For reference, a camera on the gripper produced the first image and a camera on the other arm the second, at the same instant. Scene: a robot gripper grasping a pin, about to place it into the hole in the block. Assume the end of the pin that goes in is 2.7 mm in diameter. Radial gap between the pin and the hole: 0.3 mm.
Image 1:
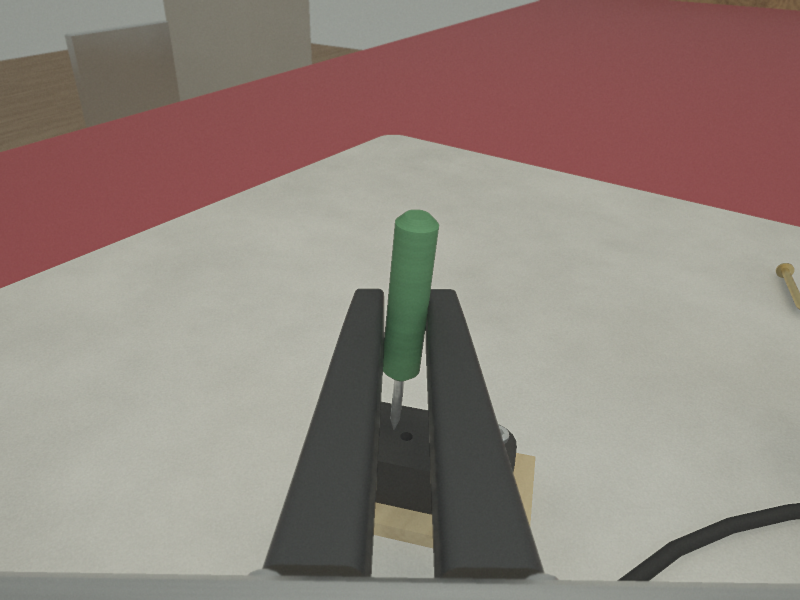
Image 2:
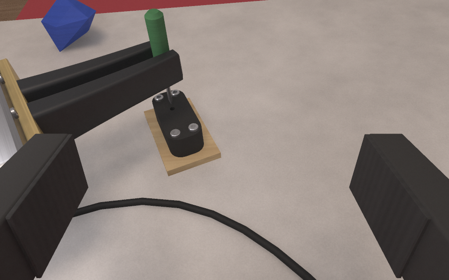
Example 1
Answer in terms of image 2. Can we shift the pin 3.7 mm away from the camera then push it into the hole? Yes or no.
No. That move goes the wrong way. Tilt the pin's back end 3 degrees away from the camera, pivoting on its tip. Move the pin 3.7 mm toward the camera. Then push it straight in.
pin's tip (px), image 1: (393, 429)
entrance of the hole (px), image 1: (406, 436)
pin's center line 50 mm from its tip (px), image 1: (412, 268)
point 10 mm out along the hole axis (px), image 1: (407, 408)
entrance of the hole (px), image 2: (172, 108)
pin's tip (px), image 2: (171, 103)
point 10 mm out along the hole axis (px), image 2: (169, 96)
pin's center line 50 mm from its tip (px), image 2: (157, 35)
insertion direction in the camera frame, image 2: [0.06, 0.67, 0.74]
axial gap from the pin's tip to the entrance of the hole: 1.1 mm
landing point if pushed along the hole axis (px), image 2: (171, 105)
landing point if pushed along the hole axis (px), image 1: (393, 432)
